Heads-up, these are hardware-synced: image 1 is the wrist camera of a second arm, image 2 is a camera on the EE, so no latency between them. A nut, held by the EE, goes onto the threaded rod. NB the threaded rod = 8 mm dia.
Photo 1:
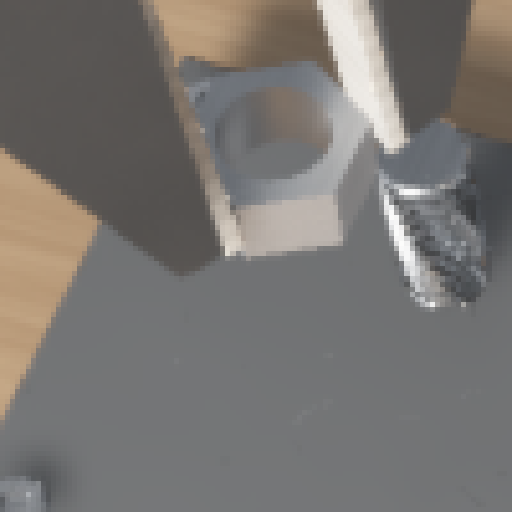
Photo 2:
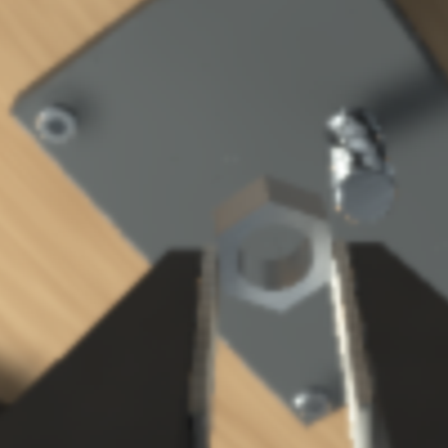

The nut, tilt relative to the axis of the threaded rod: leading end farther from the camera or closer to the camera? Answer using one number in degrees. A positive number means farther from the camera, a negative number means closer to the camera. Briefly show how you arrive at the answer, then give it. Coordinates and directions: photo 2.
Leading end at (270, 228)
10 mm back along its center line: (278, 273)
If it were straight, that would be at (271, 275)
The difference has a component of 1.4 px closer to the camera
At about 7.52 px/mm, that's 1.4 / 7.52 = 0.2 mm
Its tail end leans asin(0.2 / 10) = 1° that way, so its leading end points farther from the camera
Answer: +1
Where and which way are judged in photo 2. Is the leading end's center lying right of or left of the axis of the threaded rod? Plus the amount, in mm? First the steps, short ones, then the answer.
Leading end at (270, 228), threaded rod at (365, 197)
Gap along the axis ≈ 6.7 mm
Pushed straight on, it lands at (269, 200)
Its miss has a component of 96.2 px left
Scale that way ≈ 8.0 px/mm
Offset = 96.2 / 8.0 = 12.0 mm
Answer: Left, 12.0 mm
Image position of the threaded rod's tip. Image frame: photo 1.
(421, 153)
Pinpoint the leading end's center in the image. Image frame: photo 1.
(284, 186)
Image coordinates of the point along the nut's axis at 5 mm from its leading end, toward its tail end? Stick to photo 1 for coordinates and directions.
(276, 147)
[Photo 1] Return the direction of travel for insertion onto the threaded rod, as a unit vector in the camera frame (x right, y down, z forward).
[-0.02, 0.45, 0.89]
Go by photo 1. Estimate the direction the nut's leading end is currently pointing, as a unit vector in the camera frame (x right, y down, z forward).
[-0.06, 0.51, 0.86]
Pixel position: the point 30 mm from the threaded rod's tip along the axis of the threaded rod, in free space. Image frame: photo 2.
(394, 344)
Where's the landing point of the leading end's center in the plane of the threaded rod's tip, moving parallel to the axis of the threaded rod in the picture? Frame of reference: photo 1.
(298, 231)
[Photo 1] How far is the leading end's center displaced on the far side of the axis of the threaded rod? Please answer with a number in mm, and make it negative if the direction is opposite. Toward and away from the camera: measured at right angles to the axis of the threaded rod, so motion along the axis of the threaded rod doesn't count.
-4.6
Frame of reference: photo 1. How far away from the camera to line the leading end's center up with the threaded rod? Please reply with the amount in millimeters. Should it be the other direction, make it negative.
+4.6
